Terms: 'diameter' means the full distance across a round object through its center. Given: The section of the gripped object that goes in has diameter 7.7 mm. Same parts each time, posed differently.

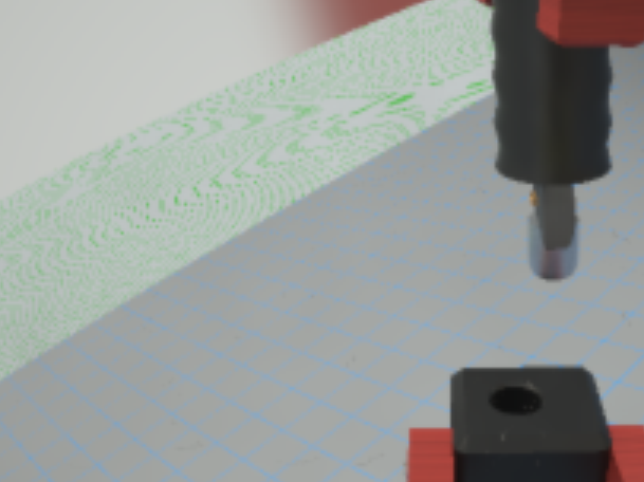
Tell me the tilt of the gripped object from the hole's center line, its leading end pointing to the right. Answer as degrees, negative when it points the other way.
3
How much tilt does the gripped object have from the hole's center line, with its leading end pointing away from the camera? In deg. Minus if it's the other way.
1
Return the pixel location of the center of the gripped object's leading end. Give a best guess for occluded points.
[553, 270]
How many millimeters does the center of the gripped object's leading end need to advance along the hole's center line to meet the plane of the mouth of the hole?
17.5 mm

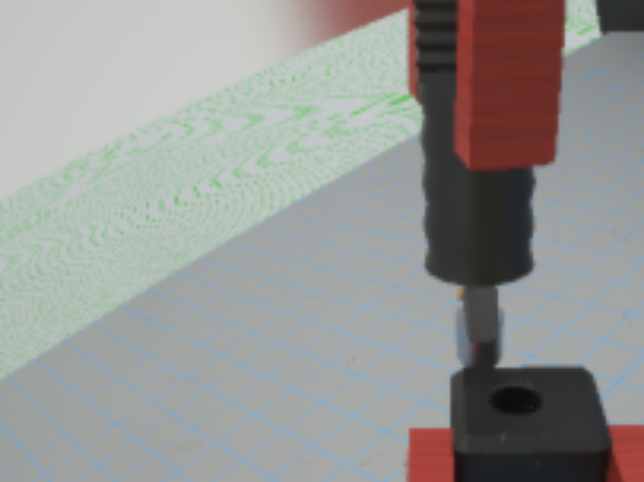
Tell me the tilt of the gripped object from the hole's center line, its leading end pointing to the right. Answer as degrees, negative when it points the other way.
2
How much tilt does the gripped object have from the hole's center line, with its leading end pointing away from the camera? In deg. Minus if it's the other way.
-3
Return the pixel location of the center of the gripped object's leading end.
[479, 360]
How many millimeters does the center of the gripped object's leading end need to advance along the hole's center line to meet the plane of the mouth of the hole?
0.8 mm

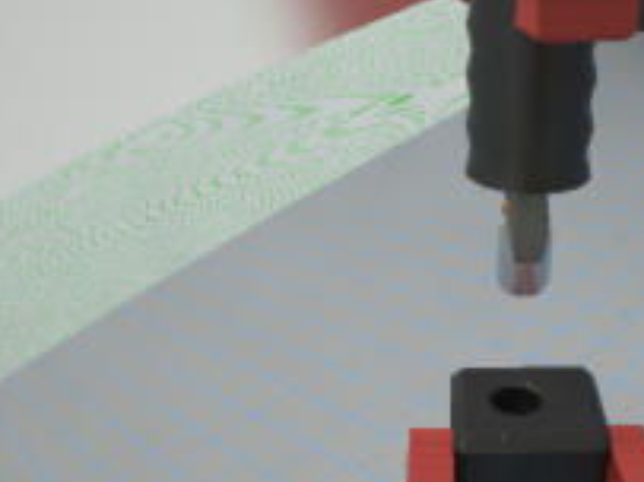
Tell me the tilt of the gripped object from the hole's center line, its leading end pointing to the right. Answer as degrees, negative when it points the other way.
0
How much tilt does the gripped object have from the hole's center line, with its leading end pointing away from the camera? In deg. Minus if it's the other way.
0
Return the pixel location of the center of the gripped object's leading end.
[522, 286]
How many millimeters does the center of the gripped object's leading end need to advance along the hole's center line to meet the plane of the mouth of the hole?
19.6 mm

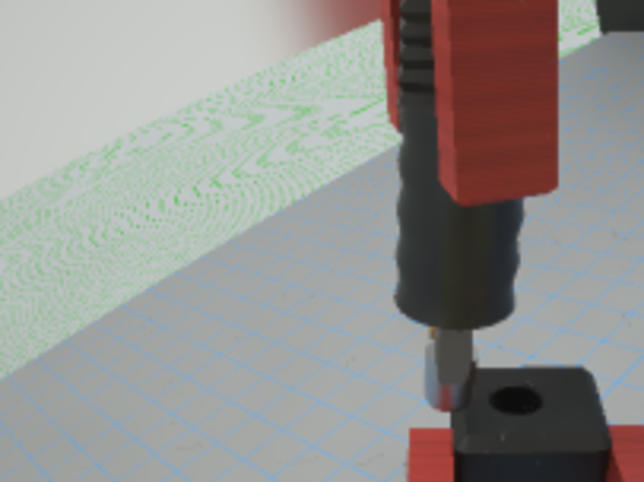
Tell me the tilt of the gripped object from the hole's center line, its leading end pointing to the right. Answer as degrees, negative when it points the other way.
-3
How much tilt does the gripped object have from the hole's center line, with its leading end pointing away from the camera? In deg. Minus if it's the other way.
0
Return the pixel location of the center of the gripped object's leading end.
[448, 400]
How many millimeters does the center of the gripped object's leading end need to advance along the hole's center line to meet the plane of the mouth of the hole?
2.0 mm

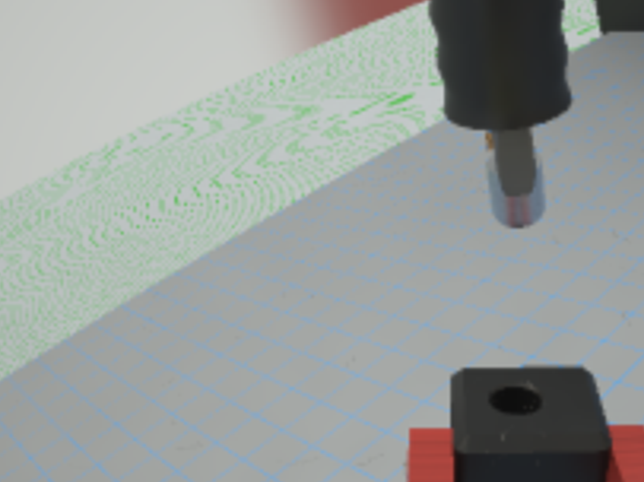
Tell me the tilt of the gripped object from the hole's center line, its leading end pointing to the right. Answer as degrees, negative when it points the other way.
7
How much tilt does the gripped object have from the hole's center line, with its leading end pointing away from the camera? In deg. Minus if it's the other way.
8
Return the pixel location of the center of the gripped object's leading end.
[519, 216]
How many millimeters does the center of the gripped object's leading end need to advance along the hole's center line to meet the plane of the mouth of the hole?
29.1 mm
